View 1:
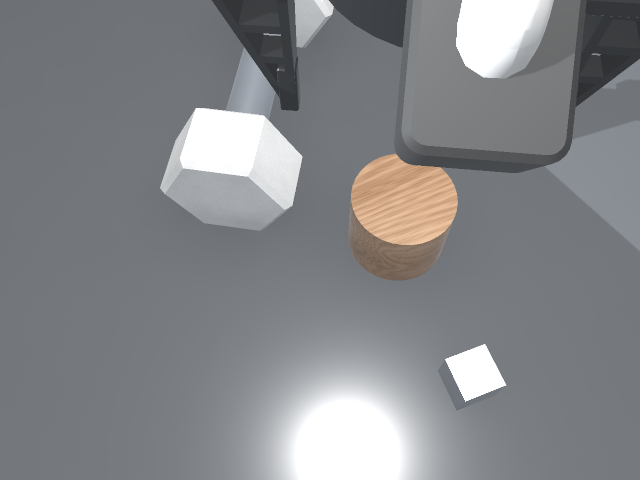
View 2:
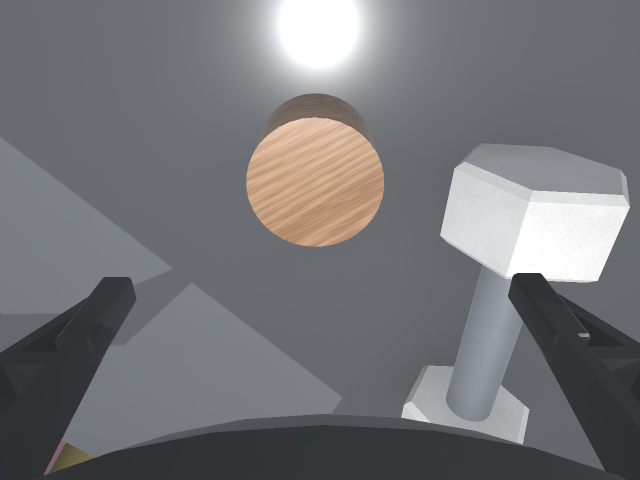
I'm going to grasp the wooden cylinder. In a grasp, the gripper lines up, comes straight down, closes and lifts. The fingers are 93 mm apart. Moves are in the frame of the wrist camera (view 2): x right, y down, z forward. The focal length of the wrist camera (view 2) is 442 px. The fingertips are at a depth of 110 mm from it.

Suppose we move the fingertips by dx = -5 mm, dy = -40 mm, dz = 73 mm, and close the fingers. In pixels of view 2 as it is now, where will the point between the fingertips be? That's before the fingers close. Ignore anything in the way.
(309, 170)

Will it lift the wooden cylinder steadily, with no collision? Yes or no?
Yes
